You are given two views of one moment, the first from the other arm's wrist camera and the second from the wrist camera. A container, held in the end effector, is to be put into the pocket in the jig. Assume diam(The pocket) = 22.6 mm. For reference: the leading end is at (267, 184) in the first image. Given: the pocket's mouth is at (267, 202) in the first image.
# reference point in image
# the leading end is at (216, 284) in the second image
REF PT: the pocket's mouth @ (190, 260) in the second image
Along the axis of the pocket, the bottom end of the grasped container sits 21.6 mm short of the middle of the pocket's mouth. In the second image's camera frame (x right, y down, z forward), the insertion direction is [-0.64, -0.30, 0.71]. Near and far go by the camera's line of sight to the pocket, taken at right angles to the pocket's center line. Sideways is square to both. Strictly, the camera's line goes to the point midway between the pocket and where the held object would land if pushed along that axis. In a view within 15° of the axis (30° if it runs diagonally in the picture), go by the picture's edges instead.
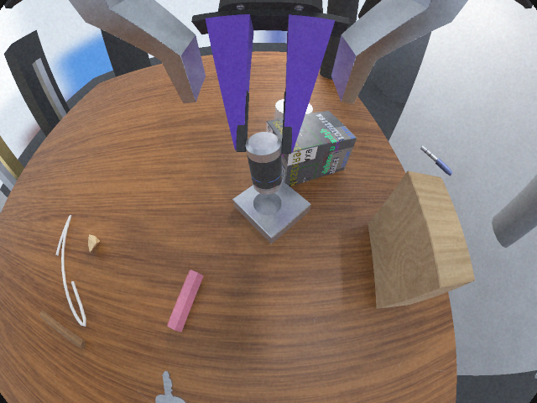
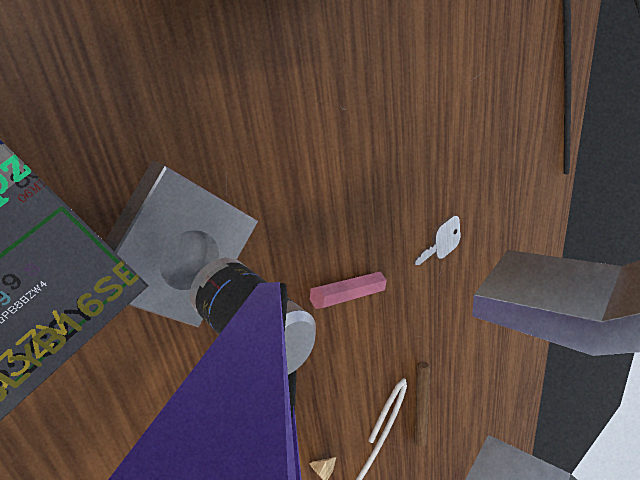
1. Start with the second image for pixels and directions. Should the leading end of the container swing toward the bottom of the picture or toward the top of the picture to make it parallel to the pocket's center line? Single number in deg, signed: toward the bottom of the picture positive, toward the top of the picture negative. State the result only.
+2
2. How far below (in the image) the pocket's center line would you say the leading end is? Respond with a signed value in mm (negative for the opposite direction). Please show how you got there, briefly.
Leading end at (216, 284), pocket at (190, 260)
Gap along the axis ≈ 21.6 mm
Pushed straight in, it lands at (187, 262)
Its miss has a component of 3.2 px toward the bottom of the picture
Scale that way ≈ 2.87 px/mm
Offset = 3.2 / 2.87 = 1.1 mm
So: +1.1
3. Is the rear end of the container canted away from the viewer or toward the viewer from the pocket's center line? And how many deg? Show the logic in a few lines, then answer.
If it were straight, the container would be seen about 37° from end-on
It's seen about 41° from end-on
Its rear end leans 41 - 37 = 4° away from the viewer, so its leading end points toward the viewer
So: away, 4 degrees
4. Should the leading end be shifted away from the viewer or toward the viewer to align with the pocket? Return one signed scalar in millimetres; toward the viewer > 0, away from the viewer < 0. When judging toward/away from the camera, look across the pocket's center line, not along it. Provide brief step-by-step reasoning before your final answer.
The second image: leading end at (216, 284), pocket at (190, 260)
The first image: leading end at (267, 184), pocket at (267, 202)
Let g be the gap along the axis, d the offset away from the second image's camera, and s the offset downward in the second image
s ≈ 1.1 mm
In the second image it looks 11.2 mm out along the axis: 0.54 g + 0.84 d - 0.01 s = 11.2
In the first image it looks 13.1 mm out along the axis: 0.56 g - 0.43 d + 0.71 s = 13.1
Solving: g = 21.6 mm, d = -0.5 mm
So: -0.5
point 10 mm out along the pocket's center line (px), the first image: (267, 195)
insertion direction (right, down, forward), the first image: [-0.01, 0.56, 0.83]
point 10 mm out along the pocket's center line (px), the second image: (203, 270)
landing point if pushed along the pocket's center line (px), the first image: (267, 201)
